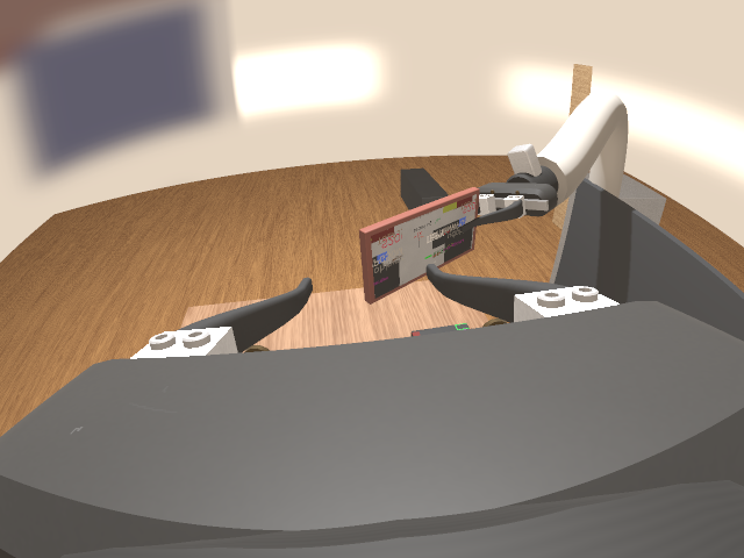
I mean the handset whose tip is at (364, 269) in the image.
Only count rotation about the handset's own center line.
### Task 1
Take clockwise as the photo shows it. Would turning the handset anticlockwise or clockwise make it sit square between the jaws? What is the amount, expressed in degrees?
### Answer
16° anticlockwise
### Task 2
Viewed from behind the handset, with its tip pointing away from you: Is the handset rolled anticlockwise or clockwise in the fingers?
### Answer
Anticlockwise
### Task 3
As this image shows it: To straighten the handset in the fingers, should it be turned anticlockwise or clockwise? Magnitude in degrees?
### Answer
16° anticlockwise
